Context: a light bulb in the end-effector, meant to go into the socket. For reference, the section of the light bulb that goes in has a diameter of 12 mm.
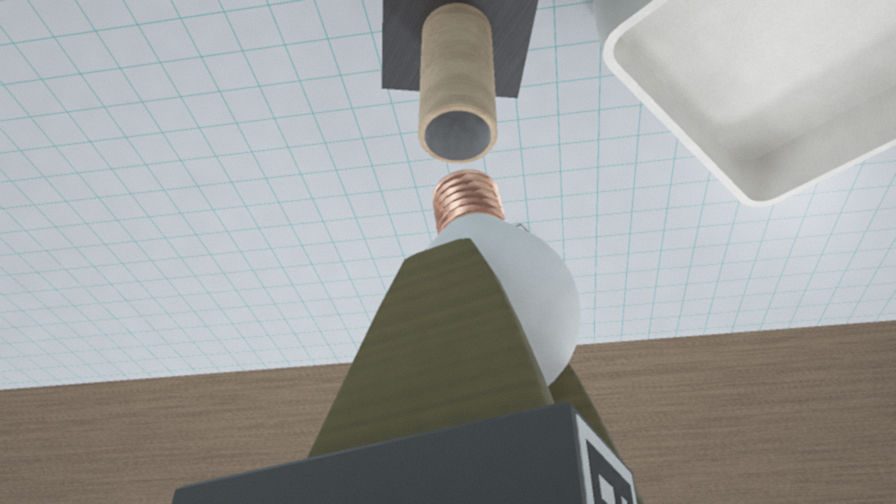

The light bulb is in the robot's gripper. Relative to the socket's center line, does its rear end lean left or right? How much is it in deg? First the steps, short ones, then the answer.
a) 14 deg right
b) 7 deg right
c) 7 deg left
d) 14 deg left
Leading end at (464, 193)
10 mm back along its center line: (472, 232)
If it were straight, that would be at (465, 236)
The difference has a component of 7.0 px right
At about 5.92 px/mm, that's 7.0 / 5.92 = 1.2 mm
Its rear end leans asin(1.2 / 10) = 7° that way, so its leading end points left
So: b

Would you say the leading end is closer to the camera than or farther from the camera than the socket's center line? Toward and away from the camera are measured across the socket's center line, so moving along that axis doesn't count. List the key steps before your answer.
Leading end at (464, 193), socket at (457, 136)
Gap along the axis ≈ 12.8 mm
Pushed straight in, it lands at (463, 144)
Its miss has a component of 7.8 px farther from the camera
Scale that way ≈ 3.94 px/mm
Offset = 7.8 / 3.94 = 2.0 mm
So: farther

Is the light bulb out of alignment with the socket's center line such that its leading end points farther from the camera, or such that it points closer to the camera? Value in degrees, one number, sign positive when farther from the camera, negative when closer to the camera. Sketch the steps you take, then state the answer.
Leading end at (464, 193)
10 mm back along its center line: (472, 232)
If it were straight, that would be at (465, 236)
The difference has a component of 4.0 px closer to the camera
At about 3.76 px/mm, that's 4.0 / 3.76 = 1.1 mm
Its rear end leans asin(1.1 / 10) = 6° that way, so its leading end points farther from the camera
So: 6

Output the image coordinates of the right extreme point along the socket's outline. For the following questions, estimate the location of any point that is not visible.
(491, 135)

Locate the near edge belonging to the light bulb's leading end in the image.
(463, 168)

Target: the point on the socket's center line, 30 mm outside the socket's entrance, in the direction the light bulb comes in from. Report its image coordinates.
(459, 263)

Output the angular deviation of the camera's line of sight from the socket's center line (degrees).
42 deg

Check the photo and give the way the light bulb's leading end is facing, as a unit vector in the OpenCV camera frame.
[-0.11, -0.71, 0.69]

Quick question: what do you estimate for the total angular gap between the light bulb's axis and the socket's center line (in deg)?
9 deg
